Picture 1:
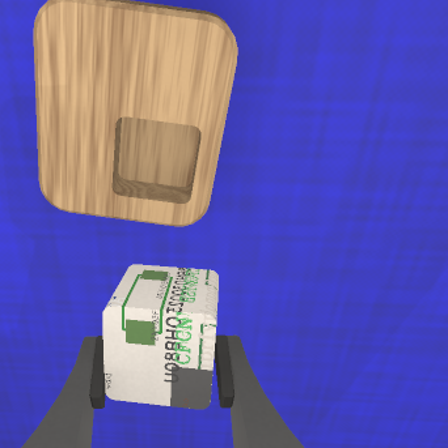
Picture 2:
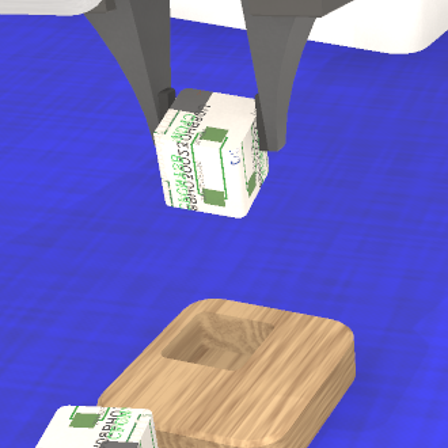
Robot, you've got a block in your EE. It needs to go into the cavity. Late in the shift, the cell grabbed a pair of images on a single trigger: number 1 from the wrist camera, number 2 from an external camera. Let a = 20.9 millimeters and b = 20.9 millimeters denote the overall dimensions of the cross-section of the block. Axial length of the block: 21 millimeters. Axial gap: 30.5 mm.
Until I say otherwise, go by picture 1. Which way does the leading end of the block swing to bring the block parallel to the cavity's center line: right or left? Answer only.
Left
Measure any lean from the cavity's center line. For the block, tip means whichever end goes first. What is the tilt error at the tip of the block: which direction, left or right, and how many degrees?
Right, 5.8°
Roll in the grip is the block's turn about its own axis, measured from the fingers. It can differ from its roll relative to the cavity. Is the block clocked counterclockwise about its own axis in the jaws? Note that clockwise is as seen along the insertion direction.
No
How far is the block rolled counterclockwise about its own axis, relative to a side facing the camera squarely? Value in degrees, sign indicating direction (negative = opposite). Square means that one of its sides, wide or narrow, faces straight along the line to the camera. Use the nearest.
11.6
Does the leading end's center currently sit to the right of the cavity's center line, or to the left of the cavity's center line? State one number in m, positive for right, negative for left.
0.009
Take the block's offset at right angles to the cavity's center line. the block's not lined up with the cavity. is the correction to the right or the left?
to the left
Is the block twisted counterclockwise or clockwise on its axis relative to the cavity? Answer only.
Counterclockwise
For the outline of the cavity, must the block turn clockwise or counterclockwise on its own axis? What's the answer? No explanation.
Clockwise
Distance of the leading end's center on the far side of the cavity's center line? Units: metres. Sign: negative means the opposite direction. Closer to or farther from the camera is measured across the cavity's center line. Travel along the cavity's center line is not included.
0.023
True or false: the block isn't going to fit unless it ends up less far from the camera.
True
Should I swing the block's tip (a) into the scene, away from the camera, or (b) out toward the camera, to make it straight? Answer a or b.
b
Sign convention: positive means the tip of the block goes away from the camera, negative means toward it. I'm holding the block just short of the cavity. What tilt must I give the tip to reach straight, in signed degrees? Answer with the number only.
-11.6
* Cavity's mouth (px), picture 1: [155, 162]
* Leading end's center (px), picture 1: [171, 308]
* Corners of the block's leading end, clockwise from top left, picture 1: [127, 263], [219, 270], [213, 351], [127, 343]
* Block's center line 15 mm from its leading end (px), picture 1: [162, 342]
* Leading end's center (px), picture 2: [218, 185]
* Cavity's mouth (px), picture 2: [218, 340]
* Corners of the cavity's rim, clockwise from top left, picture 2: [200, 310], [277, 324], [237, 372], [157, 356]
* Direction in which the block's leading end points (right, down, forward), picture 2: [-0.07, 0.70, 0.71]
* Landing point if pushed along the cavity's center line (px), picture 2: [230, 287]
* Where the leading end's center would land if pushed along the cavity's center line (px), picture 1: [176, 241]
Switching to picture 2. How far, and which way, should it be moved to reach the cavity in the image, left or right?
5 mm left
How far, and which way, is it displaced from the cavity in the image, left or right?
5 mm right
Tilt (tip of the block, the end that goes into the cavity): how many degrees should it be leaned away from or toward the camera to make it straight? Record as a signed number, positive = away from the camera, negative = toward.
-12.9°
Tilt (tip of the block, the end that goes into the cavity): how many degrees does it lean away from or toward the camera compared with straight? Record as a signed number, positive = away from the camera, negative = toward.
12.9°
